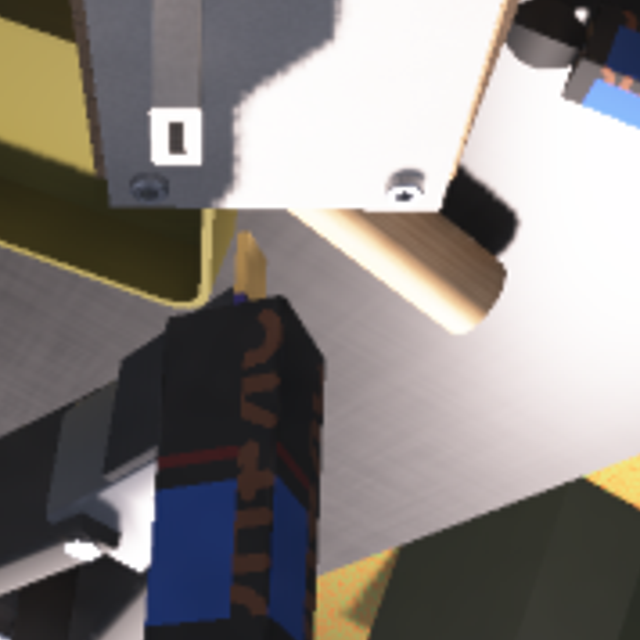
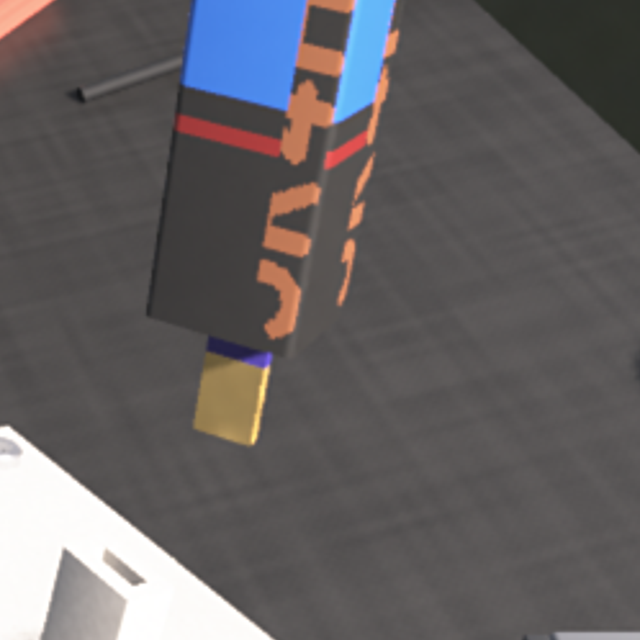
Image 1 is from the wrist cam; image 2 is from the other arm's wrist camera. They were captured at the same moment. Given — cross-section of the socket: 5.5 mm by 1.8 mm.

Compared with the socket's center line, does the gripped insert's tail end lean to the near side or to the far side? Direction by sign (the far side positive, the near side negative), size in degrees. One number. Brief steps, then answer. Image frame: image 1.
Tip at (252, 246)
30 mm back along its center line: (236, 537)
If it were straight, that would be at (251, 548)
The difference has a component of 9.4 px to the near side
At about 3.52 px/mm, that's 9.4 / 3.52 = 2.7 mm
Its tail end leans asin(2.7 / 30) = 5° that way, so its tip points to the far side
Answer: -5

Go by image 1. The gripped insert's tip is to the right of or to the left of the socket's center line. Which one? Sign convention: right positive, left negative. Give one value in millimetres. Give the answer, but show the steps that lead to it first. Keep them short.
Tip at (252, 246), socket at (176, 137)
Gap along the axis ≈ 10.9 mm
Pushed straight in, it lands at (253, 142)
Its miss has a component of 76.6 px right
Scale that way ≈ 10.38 px/mm
Offset = 76.6 / 10.38 = 7.4 mm
Answer: 7.4

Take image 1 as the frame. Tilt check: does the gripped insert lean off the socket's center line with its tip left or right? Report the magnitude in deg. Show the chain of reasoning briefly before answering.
Tip at (252, 246)
30 mm back along its center line: (236, 537)
If it were straight, that would be at (251, 548)
The difference has a component of 15.6 px left
At about 11.04 px/mm, that's 15.6 / 11.04 = 1.4 mm
Its tail end leans asin(1.4 / 30) = 3° that way, so its tip points right
Answer: right, 3°

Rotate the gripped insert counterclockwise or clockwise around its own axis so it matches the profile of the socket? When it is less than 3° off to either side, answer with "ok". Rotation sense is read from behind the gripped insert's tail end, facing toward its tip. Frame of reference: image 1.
clockwise

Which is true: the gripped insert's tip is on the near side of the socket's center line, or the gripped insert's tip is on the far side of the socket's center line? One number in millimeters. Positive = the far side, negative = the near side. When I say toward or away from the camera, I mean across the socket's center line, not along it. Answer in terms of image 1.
0.6

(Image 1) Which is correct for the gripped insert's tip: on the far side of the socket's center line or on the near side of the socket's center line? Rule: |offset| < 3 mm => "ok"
ok
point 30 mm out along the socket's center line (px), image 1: (172, 433)
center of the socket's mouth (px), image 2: (118, 565)
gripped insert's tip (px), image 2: (224, 435)
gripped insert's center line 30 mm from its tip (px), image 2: (291, 50)
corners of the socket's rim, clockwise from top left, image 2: (87, 549), (104, 545), (149, 582), (132, 587)
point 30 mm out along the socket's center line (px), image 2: (213, 210)
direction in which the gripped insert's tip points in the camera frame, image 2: [-0.13, 0.88, 0.46]
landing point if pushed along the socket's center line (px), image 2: (190, 551)
